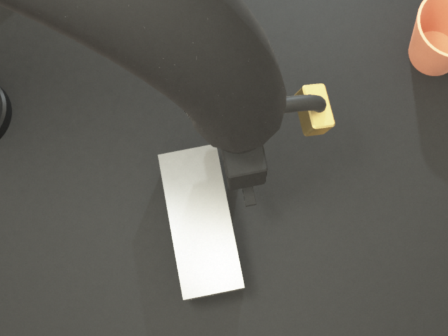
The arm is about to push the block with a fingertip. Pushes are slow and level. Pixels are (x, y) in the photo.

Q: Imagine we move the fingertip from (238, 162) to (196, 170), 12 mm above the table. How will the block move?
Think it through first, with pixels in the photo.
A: In the photo, it goes mostly left.
The center of mass is at (201, 222).
The push's line passes above the center of mass.
Pushing left, above the center of mass, turns it counterclockwise.
Answer: It slides, and turns counterclockwise by about 15° (seen from above).
